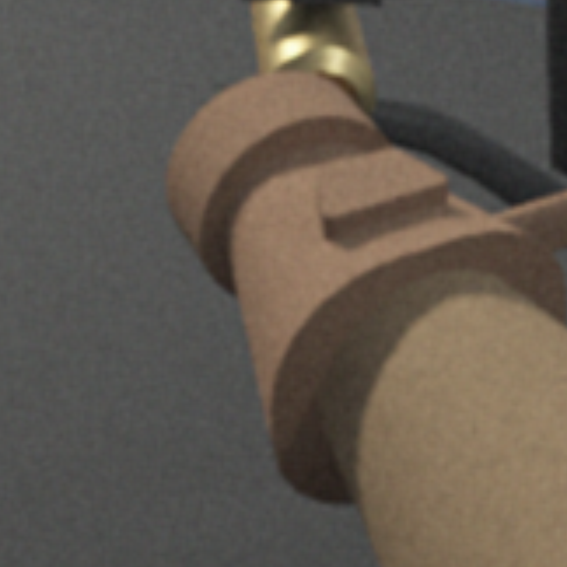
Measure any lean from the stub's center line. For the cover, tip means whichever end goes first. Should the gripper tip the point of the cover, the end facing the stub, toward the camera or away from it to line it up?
Away from it
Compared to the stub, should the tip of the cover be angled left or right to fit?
Right.
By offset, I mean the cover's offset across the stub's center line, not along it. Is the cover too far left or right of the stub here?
left
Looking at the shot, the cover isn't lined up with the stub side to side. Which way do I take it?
Right
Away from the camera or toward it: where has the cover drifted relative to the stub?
Toward it
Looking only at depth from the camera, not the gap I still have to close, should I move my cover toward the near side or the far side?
Toward the far side.
